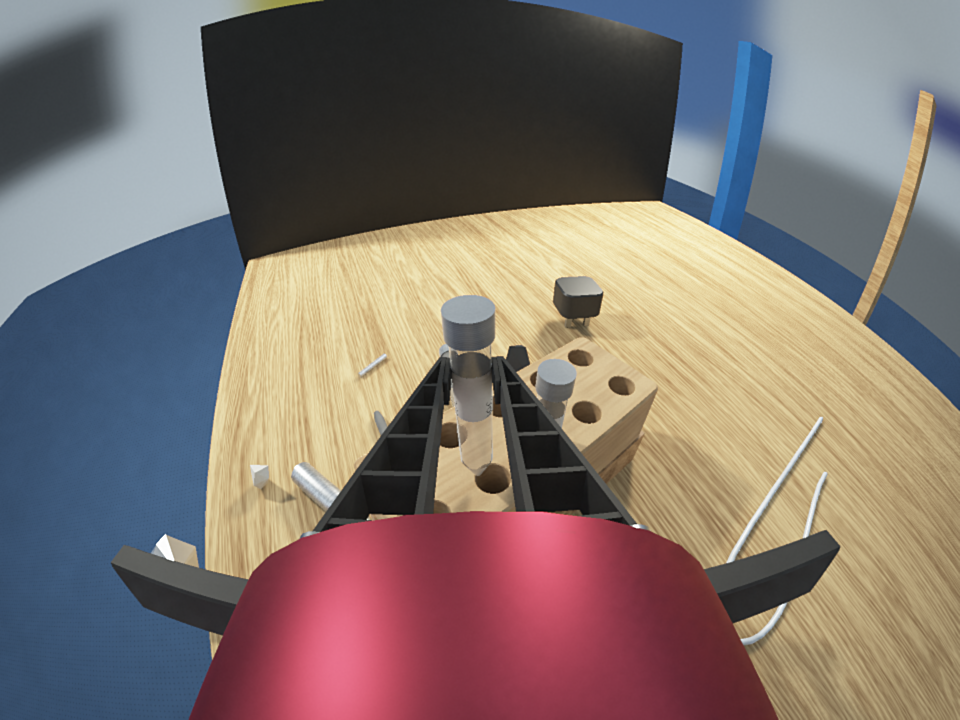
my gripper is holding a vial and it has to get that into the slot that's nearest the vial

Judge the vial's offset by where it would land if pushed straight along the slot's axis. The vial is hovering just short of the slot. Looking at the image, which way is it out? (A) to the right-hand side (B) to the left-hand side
B

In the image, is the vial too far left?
Yes

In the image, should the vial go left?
No

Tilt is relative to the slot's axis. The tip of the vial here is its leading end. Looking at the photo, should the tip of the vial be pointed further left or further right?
It should be pointed further left.

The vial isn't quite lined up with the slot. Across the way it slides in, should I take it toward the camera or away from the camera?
away
